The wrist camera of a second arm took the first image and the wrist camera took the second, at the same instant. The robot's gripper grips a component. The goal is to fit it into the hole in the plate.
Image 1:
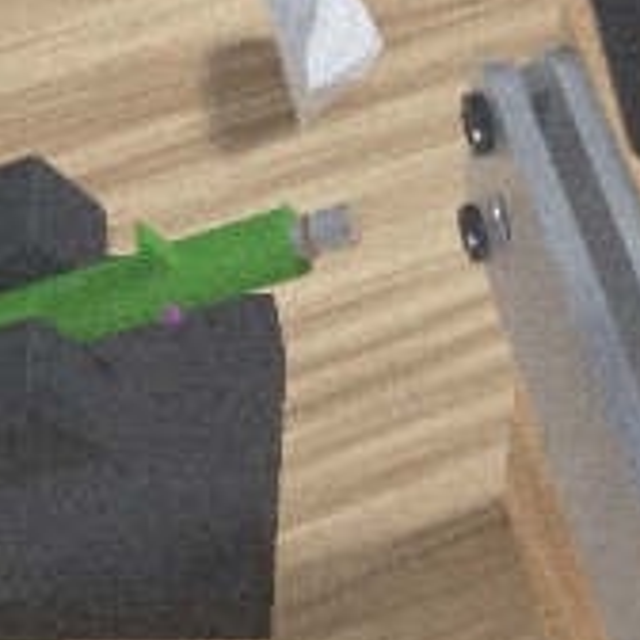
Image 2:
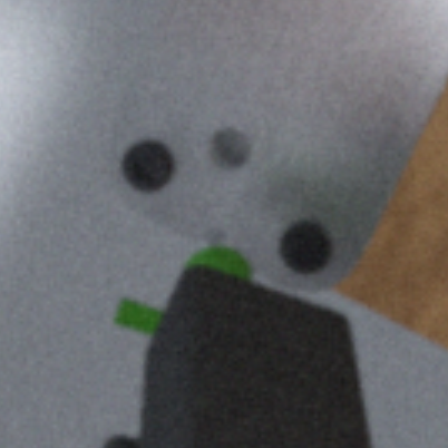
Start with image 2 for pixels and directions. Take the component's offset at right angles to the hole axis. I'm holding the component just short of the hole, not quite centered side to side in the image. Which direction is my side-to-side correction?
Leftward.

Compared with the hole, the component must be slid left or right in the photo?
Left

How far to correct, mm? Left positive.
2 mm

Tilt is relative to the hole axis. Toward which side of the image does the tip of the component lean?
Left

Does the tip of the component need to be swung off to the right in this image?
Yes.

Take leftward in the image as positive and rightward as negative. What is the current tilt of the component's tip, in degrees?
15°

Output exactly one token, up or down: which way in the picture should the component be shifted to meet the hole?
up

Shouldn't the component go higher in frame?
Yes

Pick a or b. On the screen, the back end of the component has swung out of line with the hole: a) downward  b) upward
a
